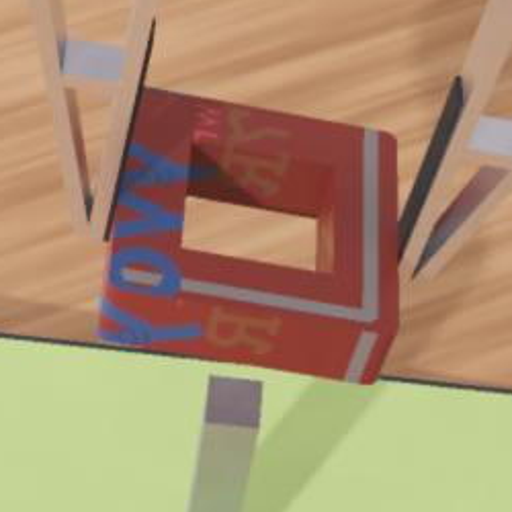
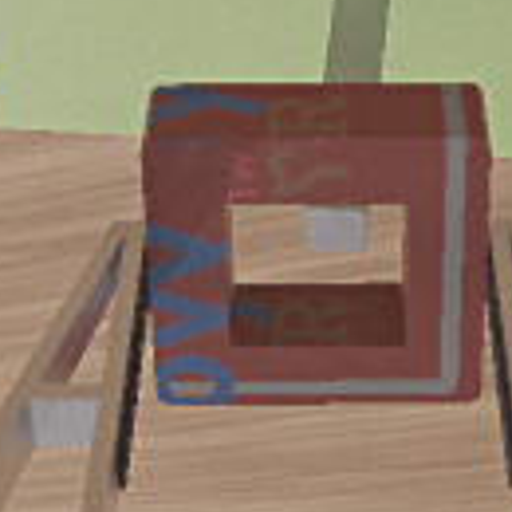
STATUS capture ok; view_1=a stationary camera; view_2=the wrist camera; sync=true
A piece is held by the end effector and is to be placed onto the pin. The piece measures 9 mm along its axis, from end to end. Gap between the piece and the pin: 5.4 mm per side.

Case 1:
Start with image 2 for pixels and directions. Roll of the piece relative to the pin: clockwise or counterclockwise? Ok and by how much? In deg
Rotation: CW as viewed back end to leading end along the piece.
0°
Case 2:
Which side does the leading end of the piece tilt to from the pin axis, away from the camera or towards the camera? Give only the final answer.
Away
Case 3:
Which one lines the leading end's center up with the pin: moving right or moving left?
Right
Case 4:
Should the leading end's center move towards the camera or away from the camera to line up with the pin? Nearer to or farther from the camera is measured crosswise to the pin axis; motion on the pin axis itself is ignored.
Away
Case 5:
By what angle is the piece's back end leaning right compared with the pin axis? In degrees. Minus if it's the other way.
+5
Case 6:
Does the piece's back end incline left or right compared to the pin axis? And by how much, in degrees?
Right, 5°
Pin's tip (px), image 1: [234, 401]
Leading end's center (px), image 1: [244, 259]
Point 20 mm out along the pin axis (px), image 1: [251, 314]
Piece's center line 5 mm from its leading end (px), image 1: [252, 230]
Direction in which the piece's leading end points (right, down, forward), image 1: [-0.21, 0.64, 0.74]
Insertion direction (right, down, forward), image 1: [-0.10, 0.52, 0.85]
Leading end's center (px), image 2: [317, 215]
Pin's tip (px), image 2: [335, 230]
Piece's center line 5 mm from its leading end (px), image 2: [317, 247]
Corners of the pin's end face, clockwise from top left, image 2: [305, 208], [365, 212], [365, 252], [306, 248]
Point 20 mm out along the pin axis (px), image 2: [317, 381]
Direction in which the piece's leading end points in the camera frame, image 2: [0.00, -0.45, 0.89]
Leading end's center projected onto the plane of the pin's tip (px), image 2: [326, 142]
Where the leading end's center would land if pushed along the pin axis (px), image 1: [236, 304]
